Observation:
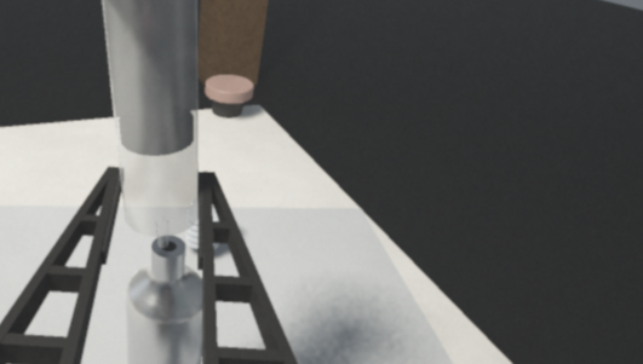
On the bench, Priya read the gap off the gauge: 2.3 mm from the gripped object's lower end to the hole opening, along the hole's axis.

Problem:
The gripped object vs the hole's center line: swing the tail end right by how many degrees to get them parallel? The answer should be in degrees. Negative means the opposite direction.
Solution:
3.9

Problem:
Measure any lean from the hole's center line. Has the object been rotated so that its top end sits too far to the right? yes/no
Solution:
no

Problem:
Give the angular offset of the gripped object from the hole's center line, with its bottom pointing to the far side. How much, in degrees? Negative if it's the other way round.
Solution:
-1.3
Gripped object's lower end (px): (163, 244)
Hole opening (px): (168, 246)
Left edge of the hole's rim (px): (160, 245)
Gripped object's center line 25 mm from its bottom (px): (159, 180)
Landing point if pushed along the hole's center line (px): (163, 250)
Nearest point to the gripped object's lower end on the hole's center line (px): (169, 240)
